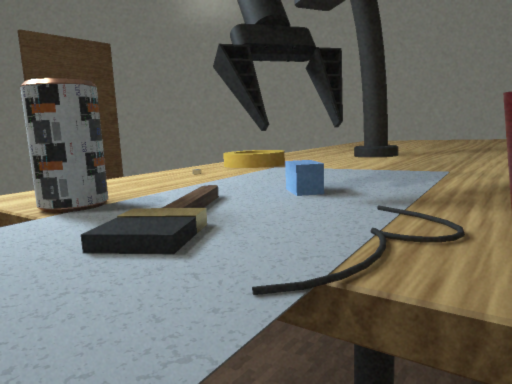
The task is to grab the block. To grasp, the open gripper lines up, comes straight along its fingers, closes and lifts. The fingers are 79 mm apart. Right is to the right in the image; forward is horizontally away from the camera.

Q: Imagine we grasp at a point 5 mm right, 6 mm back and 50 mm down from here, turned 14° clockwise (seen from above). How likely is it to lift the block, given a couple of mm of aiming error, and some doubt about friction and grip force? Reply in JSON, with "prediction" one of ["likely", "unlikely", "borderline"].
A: {"prediction": "likely"}
